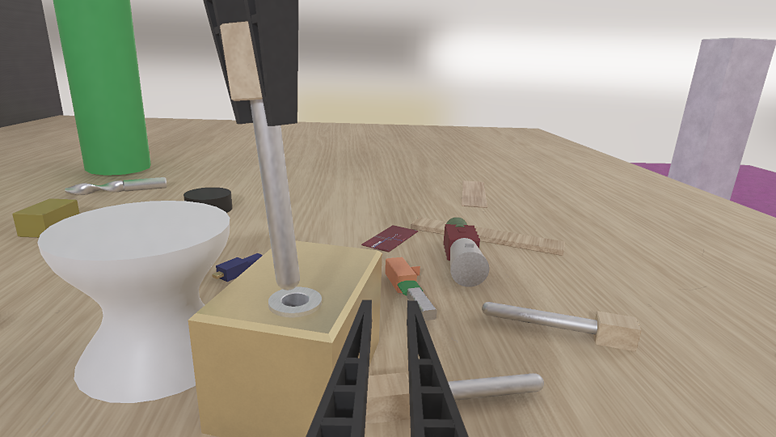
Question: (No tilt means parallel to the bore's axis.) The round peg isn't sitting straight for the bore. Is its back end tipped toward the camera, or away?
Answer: Away
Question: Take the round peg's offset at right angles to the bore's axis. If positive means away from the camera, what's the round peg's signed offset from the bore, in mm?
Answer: -14 mm
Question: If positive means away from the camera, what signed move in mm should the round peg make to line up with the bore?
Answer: +14 mm
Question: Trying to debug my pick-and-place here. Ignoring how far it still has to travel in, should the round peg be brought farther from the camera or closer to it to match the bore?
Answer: Farther
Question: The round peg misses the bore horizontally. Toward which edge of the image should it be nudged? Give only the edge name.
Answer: right
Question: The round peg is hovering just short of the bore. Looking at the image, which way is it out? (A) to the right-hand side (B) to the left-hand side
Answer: B
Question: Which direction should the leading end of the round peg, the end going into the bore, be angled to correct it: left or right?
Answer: left
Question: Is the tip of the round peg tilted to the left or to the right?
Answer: The tip is tilted to the right.
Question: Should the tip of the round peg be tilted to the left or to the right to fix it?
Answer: The tip should be tilted to the left.
